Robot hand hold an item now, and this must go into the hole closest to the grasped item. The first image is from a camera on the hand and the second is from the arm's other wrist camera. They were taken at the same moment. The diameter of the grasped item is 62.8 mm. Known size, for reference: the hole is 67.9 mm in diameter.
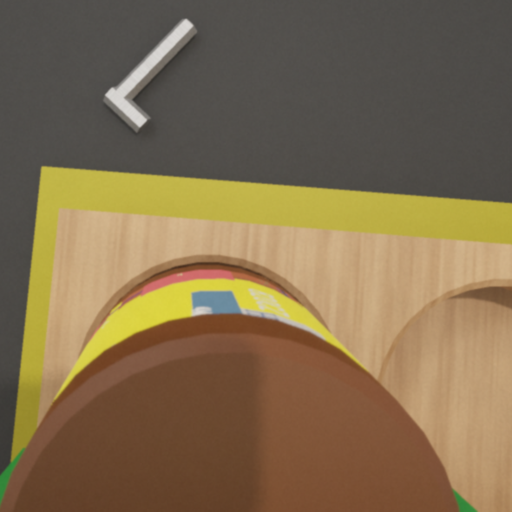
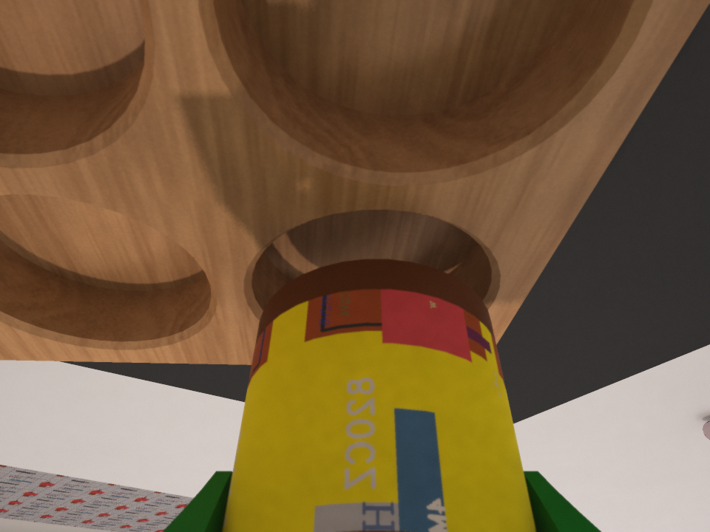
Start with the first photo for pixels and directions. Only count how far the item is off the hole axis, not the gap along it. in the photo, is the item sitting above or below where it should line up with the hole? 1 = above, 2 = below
1

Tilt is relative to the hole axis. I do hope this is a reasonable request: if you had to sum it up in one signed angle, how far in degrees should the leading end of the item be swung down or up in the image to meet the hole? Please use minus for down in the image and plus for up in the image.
-7°

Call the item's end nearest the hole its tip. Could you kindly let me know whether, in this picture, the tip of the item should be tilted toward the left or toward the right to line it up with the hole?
The tip should be tilted toward the right.

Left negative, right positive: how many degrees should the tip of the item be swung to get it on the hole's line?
2°
